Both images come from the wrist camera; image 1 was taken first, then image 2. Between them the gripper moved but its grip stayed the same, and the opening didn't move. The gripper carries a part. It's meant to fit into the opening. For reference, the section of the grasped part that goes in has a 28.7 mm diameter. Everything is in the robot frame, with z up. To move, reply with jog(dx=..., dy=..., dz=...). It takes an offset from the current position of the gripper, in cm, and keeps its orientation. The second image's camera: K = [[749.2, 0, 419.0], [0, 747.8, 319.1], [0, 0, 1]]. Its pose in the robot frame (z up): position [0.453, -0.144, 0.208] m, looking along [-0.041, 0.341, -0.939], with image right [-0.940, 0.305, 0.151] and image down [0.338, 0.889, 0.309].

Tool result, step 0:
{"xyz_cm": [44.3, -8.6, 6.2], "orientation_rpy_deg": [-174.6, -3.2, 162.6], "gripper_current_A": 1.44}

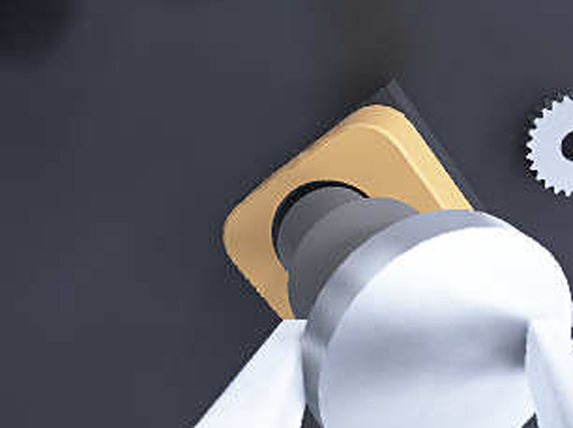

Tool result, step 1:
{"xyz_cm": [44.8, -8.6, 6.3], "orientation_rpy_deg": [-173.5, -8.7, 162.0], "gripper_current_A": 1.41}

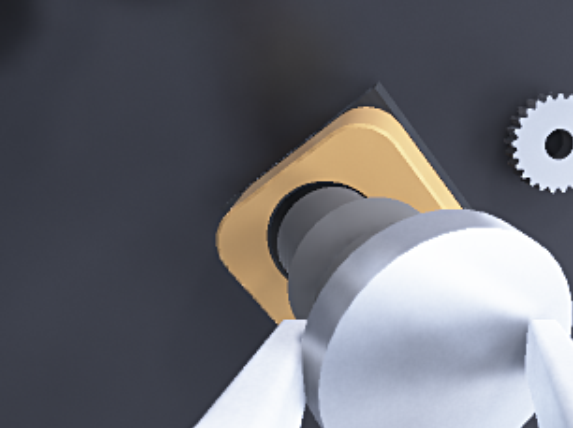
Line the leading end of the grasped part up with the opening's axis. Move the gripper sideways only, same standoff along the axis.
jog(dx=0.2, dy=0.3, dz=0.0)
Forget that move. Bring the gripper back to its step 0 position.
jog(dx=-0.5, dy=0.0, dz=-0.1)
